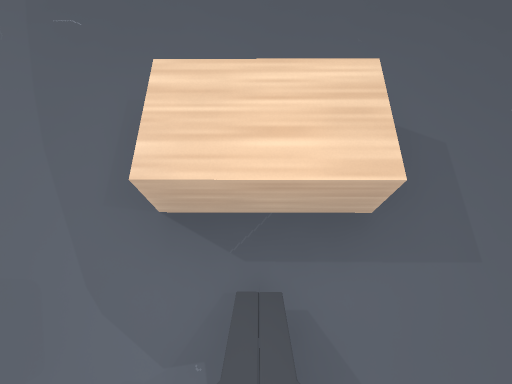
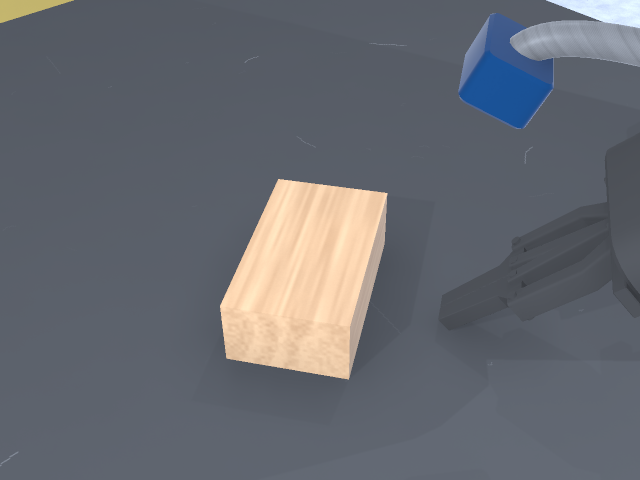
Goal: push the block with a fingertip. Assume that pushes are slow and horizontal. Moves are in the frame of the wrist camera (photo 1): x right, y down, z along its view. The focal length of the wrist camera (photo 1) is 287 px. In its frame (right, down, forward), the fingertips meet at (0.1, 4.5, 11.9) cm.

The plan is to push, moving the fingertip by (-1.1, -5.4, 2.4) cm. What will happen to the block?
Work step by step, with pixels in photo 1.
The push goes from (259, 300) to (237, 173).
In photo 1, it goes mostly up.
The center of mass is at (265, 138). Projected to the push's height, it's at (265, 151).
The push's line passes left of the center of mass.
Pushing up, left of the center of mass, turns it clockwise.
Answer: It slides, and turns clockwise by about 10° (seen from above).
